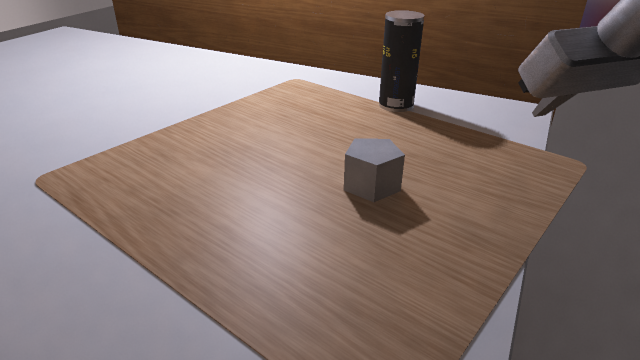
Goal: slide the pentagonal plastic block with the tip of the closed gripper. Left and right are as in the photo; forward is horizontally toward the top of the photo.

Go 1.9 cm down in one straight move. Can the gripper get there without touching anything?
Yes.
